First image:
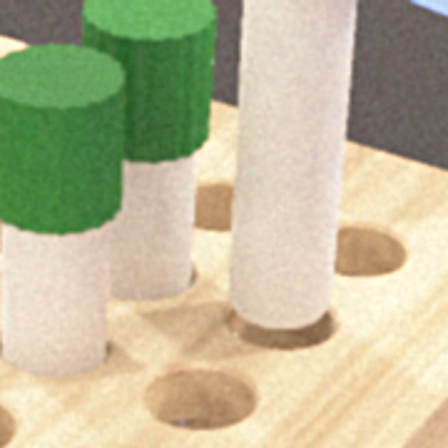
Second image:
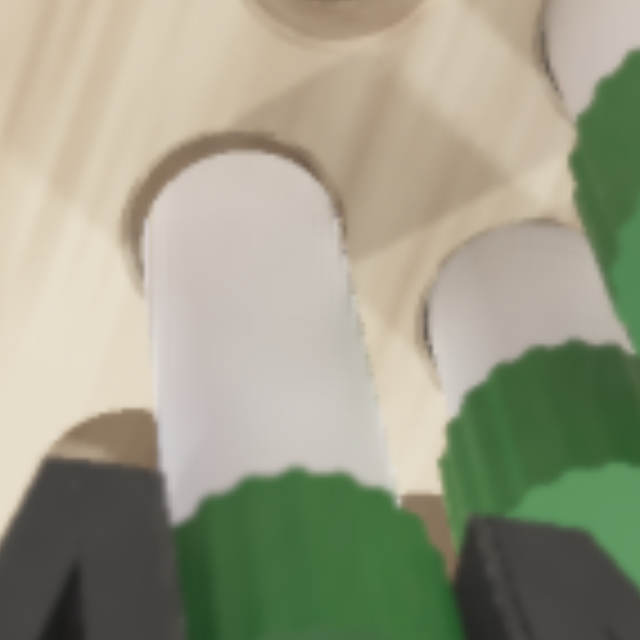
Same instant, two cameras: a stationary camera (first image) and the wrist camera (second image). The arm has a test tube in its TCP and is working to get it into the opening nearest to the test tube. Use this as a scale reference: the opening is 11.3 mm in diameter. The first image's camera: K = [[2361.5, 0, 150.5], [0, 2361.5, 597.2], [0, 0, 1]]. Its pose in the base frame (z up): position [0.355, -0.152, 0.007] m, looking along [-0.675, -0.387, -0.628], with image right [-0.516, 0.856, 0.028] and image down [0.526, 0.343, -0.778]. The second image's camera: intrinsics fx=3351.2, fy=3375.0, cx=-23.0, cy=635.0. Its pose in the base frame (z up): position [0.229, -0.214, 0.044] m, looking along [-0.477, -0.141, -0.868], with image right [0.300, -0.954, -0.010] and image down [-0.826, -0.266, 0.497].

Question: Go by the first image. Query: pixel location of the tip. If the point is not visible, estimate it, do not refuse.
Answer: (279, 303)
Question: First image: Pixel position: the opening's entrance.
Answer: (281, 318)
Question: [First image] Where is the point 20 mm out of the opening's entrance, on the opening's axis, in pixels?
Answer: (294, 148)
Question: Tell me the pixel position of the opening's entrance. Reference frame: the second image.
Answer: (232, 234)
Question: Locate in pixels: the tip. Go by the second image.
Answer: (240, 238)
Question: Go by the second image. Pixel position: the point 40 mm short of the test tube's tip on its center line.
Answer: (295, 599)
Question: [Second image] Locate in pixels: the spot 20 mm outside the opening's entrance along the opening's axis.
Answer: (255, 394)
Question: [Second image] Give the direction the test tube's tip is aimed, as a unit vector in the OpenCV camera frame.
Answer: [0.01, -0.49, 0.87]
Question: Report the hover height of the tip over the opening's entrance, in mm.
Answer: 2.1 mm
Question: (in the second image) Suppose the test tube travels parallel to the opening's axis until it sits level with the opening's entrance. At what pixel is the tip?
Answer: (238, 223)
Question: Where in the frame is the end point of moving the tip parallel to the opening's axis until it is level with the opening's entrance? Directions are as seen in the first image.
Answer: (277, 321)
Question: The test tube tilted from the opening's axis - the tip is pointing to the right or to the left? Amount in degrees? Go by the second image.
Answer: 0°
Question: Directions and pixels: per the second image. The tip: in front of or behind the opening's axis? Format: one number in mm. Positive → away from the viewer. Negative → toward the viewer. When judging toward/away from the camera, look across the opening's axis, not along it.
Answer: -0.6
